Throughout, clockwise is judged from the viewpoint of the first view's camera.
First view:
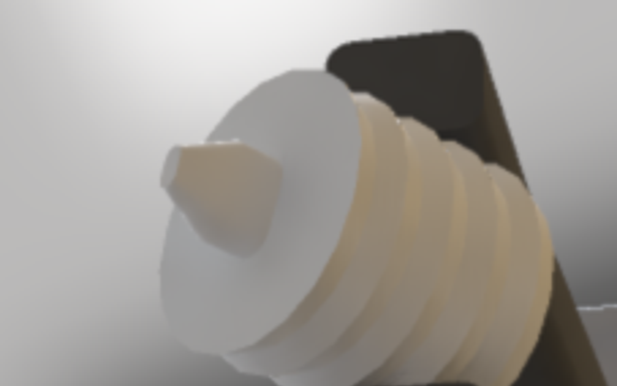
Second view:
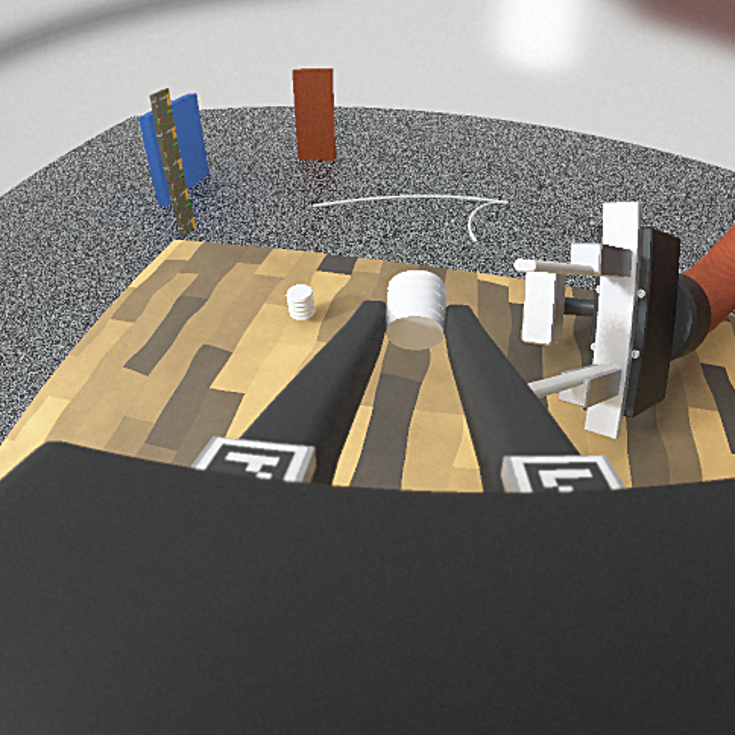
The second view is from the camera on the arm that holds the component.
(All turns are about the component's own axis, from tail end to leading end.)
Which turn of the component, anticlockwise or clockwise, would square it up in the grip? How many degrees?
17° anticlockwise
